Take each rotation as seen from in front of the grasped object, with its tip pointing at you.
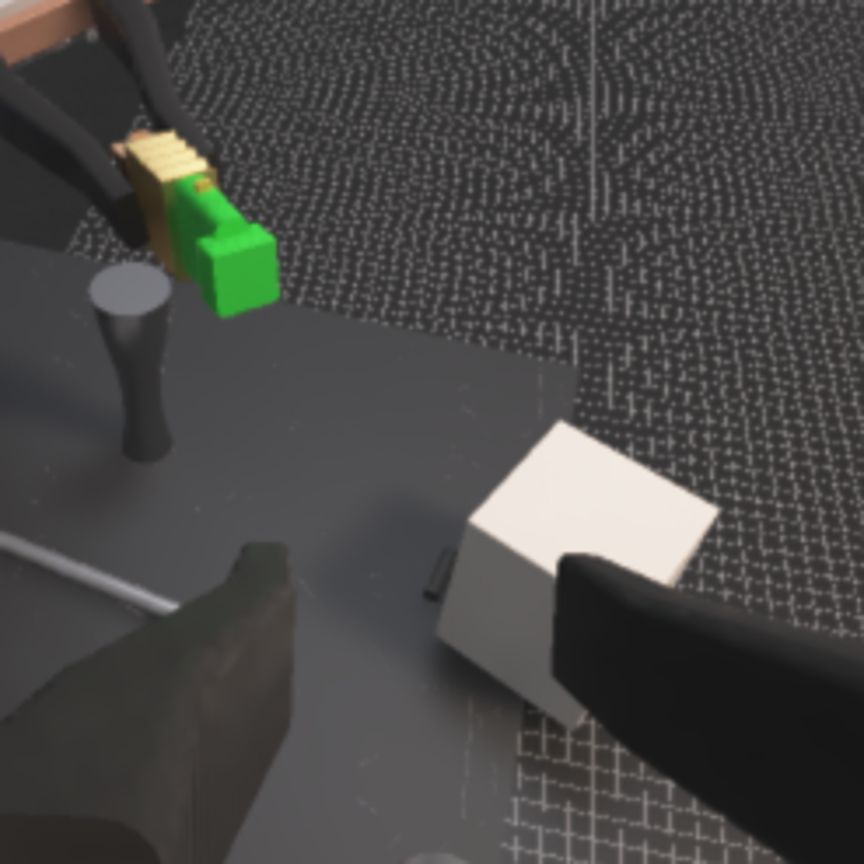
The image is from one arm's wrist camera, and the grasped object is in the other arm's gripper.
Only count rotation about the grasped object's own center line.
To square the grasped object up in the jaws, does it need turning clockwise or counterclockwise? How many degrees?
Counterclockwise, 11°
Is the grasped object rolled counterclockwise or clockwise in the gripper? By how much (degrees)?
Clockwise, 11°
